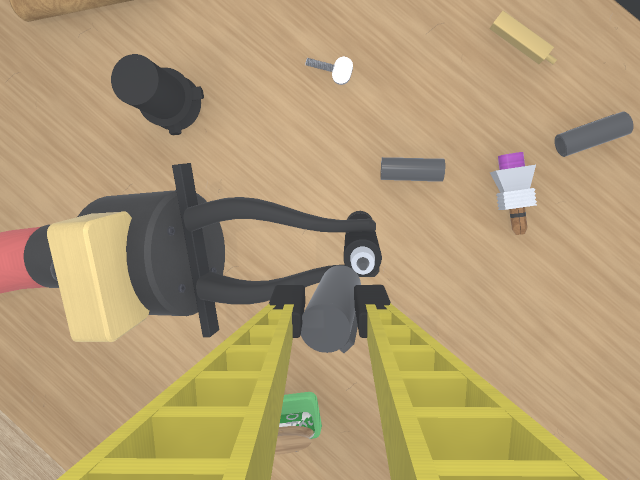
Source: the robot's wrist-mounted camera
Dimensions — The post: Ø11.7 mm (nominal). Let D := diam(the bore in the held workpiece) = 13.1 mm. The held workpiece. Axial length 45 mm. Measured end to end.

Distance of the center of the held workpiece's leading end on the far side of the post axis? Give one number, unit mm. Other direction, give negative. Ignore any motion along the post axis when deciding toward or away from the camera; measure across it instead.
+4.0
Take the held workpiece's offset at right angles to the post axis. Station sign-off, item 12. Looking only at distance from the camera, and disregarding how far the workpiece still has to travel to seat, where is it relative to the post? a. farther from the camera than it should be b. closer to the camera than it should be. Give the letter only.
a
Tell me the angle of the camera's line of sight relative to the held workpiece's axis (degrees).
19.6
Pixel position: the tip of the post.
[363, 266]
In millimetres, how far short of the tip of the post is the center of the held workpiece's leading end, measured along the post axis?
12.5 mm
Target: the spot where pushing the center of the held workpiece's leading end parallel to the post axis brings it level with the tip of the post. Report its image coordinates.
[341, 275]
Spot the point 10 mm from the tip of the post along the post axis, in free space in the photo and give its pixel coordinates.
[363, 273]
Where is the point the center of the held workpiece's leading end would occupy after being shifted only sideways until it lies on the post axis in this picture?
[363, 275]
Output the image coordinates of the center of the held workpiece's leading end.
[341, 284]
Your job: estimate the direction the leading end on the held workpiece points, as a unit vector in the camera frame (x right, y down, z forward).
[0.17, -0.22, 0.96]
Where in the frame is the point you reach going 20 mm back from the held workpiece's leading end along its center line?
[334, 301]
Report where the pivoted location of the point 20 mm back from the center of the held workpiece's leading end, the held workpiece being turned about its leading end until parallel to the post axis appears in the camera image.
[339, 301]
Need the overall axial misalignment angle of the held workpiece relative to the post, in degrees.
5.2
